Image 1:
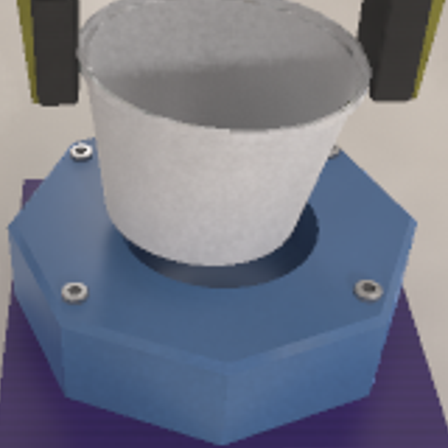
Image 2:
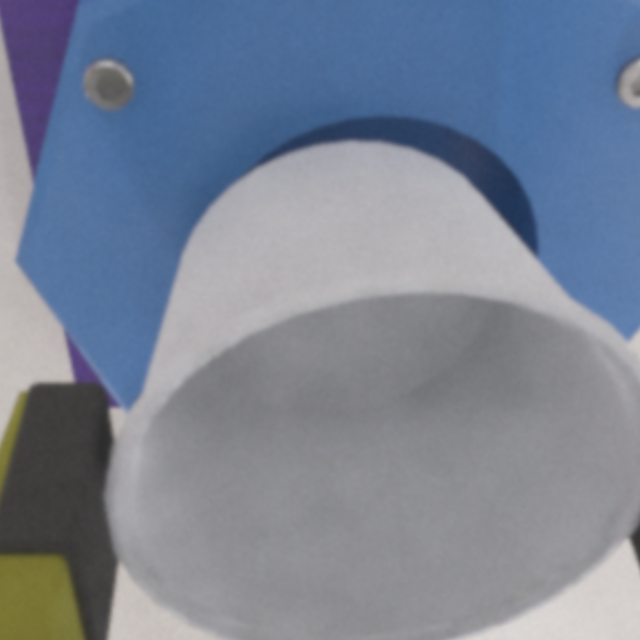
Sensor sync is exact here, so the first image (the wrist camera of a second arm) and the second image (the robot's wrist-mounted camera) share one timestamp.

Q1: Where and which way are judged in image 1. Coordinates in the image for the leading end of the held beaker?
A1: (200, 202)
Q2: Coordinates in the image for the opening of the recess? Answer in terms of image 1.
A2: (218, 221)
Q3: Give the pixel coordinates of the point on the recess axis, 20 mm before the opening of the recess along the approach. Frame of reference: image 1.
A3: (223, 154)
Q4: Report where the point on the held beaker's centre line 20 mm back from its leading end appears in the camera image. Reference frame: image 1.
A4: (210, 133)
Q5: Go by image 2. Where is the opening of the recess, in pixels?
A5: (369, 273)
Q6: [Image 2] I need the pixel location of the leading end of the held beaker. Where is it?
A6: (340, 294)
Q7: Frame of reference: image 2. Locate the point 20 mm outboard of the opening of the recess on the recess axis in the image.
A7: (380, 363)
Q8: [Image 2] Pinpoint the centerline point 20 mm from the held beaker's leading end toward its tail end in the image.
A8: (359, 388)
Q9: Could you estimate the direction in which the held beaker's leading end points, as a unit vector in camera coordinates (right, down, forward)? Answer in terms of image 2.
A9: [-0.07, -0.74, 0.67]
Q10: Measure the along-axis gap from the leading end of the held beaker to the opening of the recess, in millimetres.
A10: 5.6 mm
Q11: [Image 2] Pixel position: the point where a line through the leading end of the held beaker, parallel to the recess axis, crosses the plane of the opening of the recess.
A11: (338, 271)
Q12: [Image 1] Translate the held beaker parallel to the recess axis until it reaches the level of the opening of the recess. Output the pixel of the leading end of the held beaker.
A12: (199, 220)
